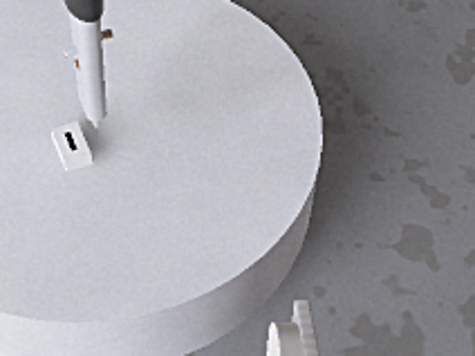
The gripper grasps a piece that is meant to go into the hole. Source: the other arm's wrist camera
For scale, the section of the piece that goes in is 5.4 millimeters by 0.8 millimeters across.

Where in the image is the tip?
(93, 120)
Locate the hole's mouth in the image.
(70, 141)
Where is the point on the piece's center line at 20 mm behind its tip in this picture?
(88, 59)
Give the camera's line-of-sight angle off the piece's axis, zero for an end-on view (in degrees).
41°
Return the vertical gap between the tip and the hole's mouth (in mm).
10 mm
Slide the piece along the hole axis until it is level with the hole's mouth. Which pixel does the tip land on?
(97, 148)
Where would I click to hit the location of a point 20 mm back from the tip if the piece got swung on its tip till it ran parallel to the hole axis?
(85, 59)
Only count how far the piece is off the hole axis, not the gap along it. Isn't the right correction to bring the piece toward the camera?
No
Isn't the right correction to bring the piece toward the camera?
No
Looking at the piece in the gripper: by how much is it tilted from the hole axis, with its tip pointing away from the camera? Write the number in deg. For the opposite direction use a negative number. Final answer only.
1
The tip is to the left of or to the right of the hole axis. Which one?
Right
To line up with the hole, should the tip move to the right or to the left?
Left
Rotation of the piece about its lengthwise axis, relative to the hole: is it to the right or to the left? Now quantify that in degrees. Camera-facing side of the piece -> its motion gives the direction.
Can't tell exactly from this view: probably between 18° left and 14° right. I'd look again from closer, or from another side.
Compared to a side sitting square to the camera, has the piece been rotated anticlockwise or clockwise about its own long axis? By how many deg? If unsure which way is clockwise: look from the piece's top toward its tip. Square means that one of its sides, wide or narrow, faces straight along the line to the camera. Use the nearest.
Hard to tell from this view: somewhere between 8° anticlockwise and 39° anticlockwise. I'd look again from closer, or from another side.
